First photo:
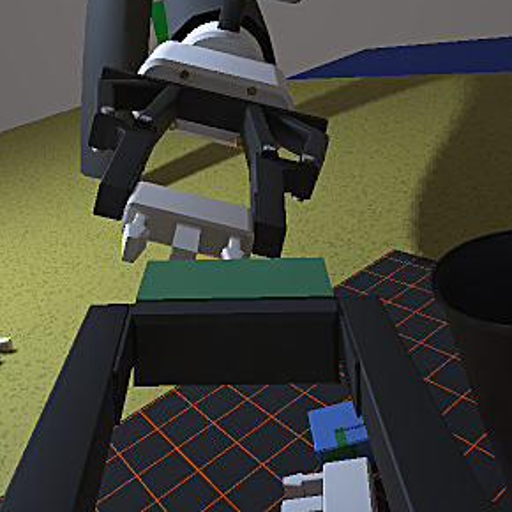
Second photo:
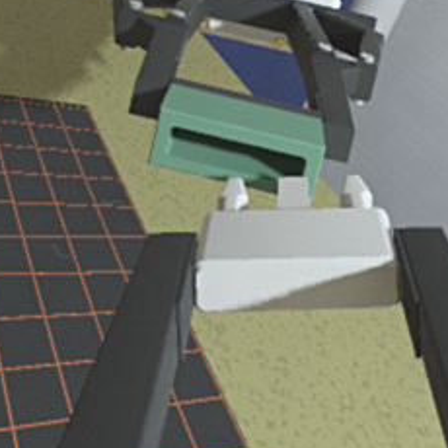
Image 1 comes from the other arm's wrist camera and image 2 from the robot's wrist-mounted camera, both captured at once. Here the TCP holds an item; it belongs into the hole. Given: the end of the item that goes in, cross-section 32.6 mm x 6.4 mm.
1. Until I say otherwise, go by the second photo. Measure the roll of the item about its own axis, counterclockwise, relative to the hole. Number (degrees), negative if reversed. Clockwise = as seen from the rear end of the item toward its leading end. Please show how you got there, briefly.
Across its leading end, its midline runs from x=227, y=192 to x=359, y=188
Matched to the hole, that would run from x=229, y=175 to x=357, y=206
So it's rolled about 15° counterclockwise
=> +15
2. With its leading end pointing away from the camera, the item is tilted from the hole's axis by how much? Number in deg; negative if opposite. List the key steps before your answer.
If it were straight, the item would be seen about 27° from end-on
It's seen about 27° from end-on
Its rear end leans 27 - 27 = 0°
=> 0
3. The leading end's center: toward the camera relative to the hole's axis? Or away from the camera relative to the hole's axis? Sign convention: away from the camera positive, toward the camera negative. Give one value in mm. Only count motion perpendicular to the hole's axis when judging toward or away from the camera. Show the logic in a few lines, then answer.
The second photo: leading end at x=293, y=190, hole at x=235, y=156
The first photo: leading end at x=181, y=262, hole at x=236, y=288
Let g be the gap along the axis, d the offset away from the second photo's camera, and s the offset to the right in the second photo
s ≈ 13.7 mm
In the second photo it looks 5.2 mm out along the axis: 0.42 g + 0.91 d - 0.08 s = 5.2
In the first photo it looks 5.4 mm out along the axis: 0.46 g - 0.88 d + 0.11 s = 5.4
Solving: g = 11.5 mm, d = 1.6 mm
=> +1.6
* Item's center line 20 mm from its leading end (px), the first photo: x=188, y=228
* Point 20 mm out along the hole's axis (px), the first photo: x=236, y=249
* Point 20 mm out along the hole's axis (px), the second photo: x=229, y=198
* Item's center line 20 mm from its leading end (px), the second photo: x=295, y=241
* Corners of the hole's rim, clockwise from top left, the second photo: x=171, y=125, x=308, y=157, x=300, y=187, x=164, y=154
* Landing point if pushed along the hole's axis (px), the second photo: x=292, y=166
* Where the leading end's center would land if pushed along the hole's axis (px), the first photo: x=176, y=286
